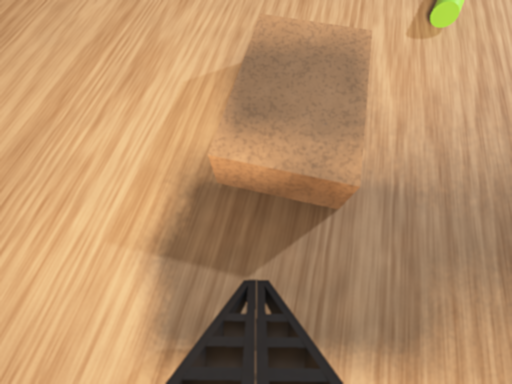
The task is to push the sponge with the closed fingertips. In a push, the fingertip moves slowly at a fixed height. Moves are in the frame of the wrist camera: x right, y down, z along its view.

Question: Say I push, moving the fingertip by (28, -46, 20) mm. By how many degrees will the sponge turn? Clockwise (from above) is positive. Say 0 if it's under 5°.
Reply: -7
